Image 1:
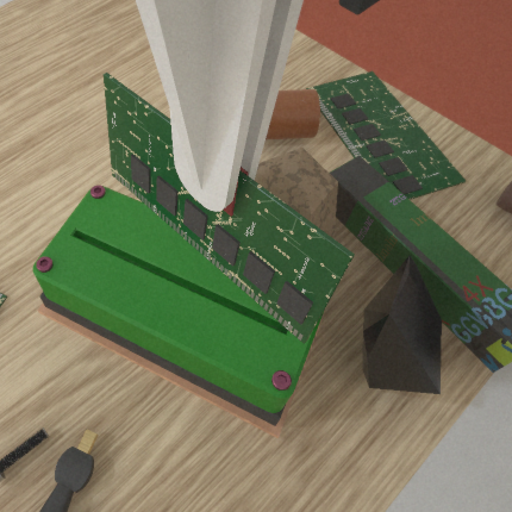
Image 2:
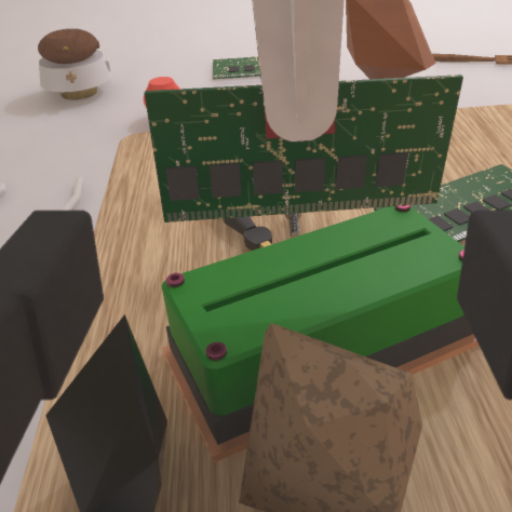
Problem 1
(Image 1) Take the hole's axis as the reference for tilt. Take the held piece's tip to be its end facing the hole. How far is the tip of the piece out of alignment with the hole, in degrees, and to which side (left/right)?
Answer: 3 degrees, left

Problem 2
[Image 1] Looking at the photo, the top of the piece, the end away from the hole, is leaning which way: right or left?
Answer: right

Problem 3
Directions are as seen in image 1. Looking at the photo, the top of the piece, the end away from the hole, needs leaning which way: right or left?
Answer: left

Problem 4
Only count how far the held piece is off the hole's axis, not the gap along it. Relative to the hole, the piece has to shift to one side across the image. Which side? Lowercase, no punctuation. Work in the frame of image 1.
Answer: left

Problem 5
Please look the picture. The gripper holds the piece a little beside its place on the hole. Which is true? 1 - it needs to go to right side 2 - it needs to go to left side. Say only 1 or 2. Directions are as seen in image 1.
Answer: 2

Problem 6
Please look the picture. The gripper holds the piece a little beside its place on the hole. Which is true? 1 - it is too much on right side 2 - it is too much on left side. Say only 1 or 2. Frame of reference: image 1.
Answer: 1

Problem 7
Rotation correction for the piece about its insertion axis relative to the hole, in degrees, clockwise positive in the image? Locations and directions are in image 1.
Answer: -20

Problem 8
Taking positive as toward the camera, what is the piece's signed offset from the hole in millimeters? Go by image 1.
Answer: +2.8 mm

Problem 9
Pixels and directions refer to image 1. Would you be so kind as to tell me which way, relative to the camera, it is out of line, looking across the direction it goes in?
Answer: Toward the camera

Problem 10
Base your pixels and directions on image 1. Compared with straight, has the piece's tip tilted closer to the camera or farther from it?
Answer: Closer to the camera.

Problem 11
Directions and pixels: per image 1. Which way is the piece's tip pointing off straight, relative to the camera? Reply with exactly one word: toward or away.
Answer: toward

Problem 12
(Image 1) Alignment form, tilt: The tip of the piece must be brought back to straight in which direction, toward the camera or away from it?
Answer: The tip must be brought back 5° away from the camera.
